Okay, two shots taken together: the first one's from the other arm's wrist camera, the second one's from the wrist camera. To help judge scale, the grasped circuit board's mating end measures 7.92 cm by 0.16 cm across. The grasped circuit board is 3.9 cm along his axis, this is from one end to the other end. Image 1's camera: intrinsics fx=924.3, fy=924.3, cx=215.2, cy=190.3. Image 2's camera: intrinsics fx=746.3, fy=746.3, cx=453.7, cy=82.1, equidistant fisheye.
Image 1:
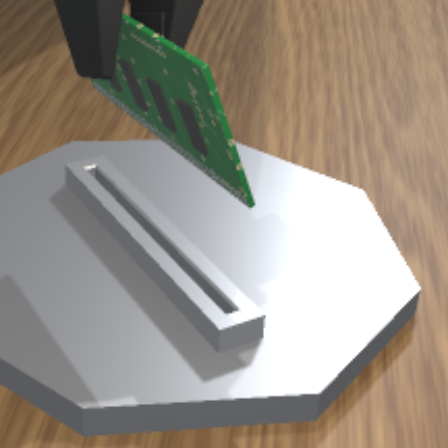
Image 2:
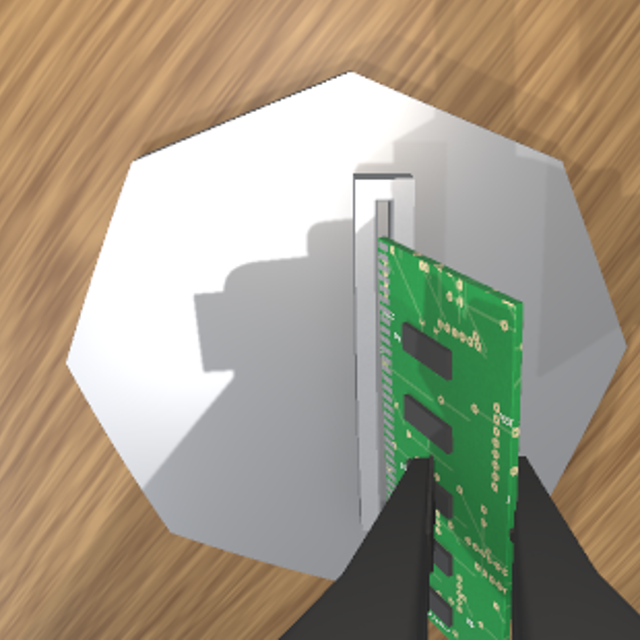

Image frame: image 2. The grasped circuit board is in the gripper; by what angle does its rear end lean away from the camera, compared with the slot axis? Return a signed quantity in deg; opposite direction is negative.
+5
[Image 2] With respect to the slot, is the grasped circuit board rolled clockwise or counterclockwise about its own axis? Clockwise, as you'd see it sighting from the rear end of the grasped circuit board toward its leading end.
counterclockwise
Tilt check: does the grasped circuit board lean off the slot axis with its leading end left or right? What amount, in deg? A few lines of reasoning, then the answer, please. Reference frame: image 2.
Leading end at (387, 429)
30 mm back along its center line: (476, 505)
If it were straight, that would be at (410, 517)
The difference has a component of 67.6 px right
At about 6.24 px/mm, that's 67.6 / 6.24 = 10.8 mm
Its rear end leans asin(10.8 / 30) = 21° that way, so its leading end points left
Answer: left, 21 deg
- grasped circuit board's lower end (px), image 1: (165, 140)
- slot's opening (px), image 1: (153, 230)
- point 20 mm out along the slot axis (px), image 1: (155, 165)
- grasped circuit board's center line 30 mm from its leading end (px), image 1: (127, 44)
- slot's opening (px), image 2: (385, 372)
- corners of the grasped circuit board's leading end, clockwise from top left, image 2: (377, 246), (385, 245), (397, 570), (391, 572)
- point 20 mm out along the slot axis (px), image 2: (396, 413)
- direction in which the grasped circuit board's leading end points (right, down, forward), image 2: [-0.55, -0.06, 0.83]
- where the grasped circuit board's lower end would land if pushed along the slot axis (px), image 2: (373, 372)
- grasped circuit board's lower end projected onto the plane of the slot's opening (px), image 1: (162, 228)
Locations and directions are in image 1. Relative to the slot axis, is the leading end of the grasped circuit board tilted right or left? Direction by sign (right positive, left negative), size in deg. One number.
+19
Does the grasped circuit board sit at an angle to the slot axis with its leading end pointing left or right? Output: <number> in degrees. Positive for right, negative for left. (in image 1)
+19
